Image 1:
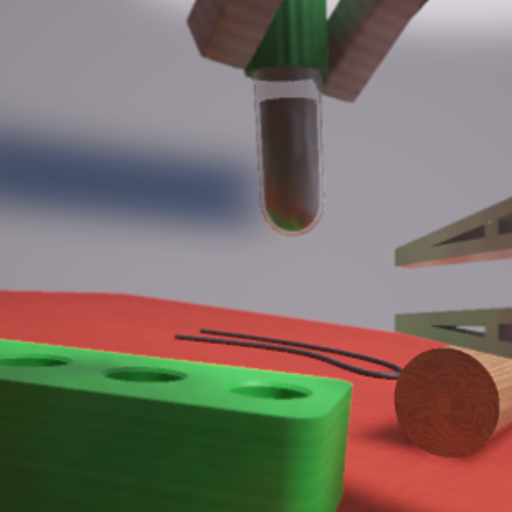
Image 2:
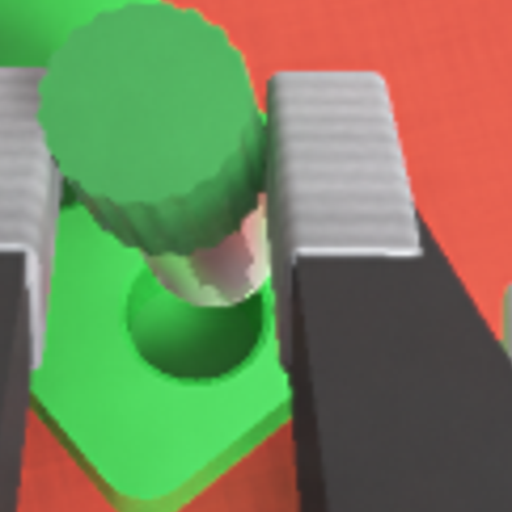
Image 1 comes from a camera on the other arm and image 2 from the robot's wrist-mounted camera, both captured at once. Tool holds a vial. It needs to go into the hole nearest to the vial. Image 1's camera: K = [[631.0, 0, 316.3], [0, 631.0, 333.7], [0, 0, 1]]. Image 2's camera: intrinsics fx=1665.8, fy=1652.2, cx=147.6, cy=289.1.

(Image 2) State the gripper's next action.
Swing the vial's upper end 9° right, pivoting on its tip. Move the vial 1.5 mm left and 1.8 mm toward the top of the picture. Then slide it straight in.

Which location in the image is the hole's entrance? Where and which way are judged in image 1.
(269, 389)

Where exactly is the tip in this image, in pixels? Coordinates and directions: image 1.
(293, 235)

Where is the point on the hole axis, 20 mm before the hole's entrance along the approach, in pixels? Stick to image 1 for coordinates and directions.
(277, 280)

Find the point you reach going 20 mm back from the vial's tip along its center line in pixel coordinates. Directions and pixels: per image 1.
(288, 117)

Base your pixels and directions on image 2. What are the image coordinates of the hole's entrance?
(194, 311)

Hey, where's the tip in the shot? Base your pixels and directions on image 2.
(219, 257)

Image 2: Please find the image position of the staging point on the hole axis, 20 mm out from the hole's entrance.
(199, 261)

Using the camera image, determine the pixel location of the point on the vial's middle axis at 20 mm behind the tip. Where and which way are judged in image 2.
(187, 191)

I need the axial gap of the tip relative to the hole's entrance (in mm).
28.0

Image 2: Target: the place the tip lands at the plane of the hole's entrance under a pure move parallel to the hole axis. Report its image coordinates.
(209, 327)

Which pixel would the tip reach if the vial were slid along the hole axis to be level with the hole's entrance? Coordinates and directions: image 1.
(281, 391)
